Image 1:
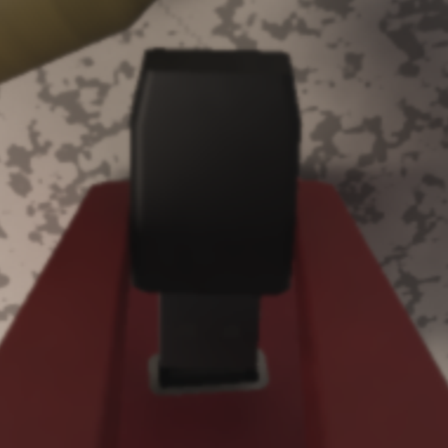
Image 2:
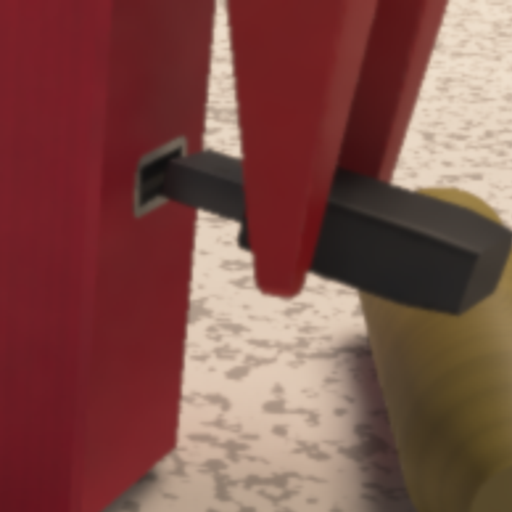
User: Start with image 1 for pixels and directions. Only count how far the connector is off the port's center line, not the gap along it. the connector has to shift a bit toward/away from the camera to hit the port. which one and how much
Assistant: away, 0.9 mm

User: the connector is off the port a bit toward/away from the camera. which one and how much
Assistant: toward, 0.9 mm

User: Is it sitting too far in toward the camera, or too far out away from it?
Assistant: Too far in toward the camera

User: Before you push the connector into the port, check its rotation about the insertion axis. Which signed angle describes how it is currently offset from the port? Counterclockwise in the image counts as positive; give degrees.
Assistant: -5°

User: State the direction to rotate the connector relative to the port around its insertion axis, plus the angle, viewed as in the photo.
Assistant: counterclockwise, 5°

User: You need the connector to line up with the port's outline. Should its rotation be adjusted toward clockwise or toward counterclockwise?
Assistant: It should be adjusted toward counterclockwise.

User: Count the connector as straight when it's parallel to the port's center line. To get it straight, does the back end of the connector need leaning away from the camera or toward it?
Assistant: Toward the camera

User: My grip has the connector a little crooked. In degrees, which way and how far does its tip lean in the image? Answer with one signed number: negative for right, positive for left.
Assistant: 2°

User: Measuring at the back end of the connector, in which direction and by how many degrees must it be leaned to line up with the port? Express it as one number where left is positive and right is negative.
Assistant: +2°

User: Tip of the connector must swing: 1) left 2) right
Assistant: 2
